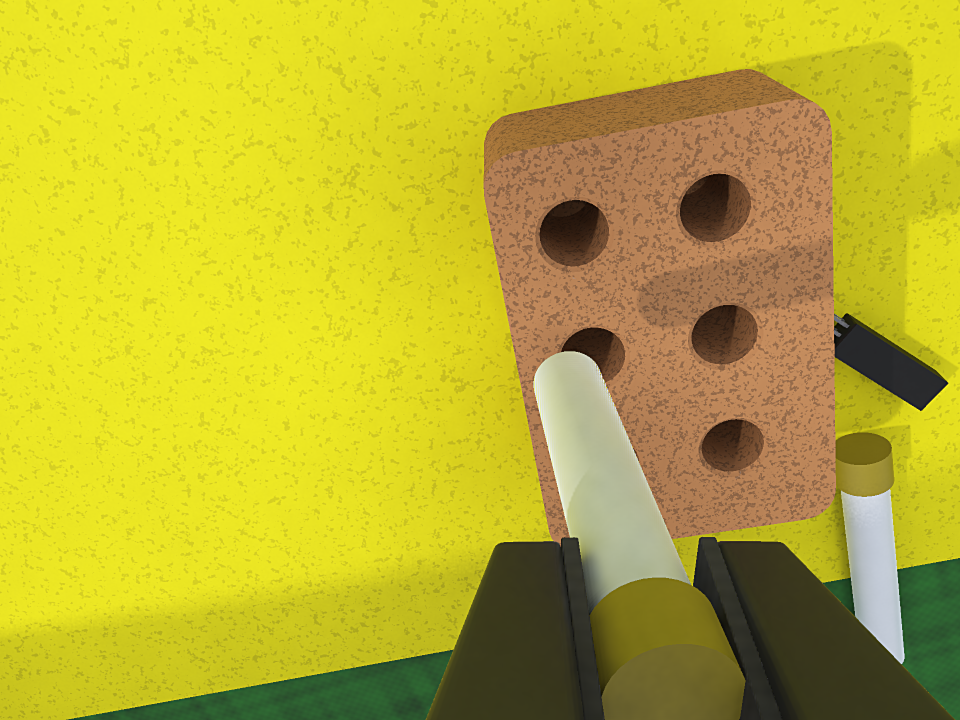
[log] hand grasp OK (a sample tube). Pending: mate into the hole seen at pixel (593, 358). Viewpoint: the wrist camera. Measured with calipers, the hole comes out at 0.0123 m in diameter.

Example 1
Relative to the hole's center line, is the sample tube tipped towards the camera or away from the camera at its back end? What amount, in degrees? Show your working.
If it were straight, the sample tube would be seen about 28° from end-on
It's seen about 26° from end-on
Its back end leans 28 - 26 = 2° towards the camera, so its leading end points away from the camera
Answer: Towards, 2°

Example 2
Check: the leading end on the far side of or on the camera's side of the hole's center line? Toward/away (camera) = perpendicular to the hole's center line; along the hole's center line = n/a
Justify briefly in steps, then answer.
Leading end at (566, 380), hole at (593, 358)
Gap along the axis ≈ 24.5 mm
Pushed straight in, it lands at (555, 317)
Its miss has a component of 48.0 px towards the camera
Scale that way ≈ 4.83 px/mm
Offset = 48.0 / 4.83 = 9.9 mm
Answer: Camera's side

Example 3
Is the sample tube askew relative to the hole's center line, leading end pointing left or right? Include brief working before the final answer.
Leading end at (566, 380)
50 mm back along its center line: (631, 575)
If it were straight, that would be at (604, 598)
The difference has a component of 31.6 px right
At about 9.37 px/mm, that's 31.6 / 9.37 = 3.4 mm
Its back end leans asin(3.4 / 50) = 4° that way, so its leading end points left
Answer: Left
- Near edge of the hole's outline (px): (587, 330)
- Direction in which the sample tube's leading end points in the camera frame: [-0.05, -0.40, 0.92]
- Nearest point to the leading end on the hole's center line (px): (609, 426)
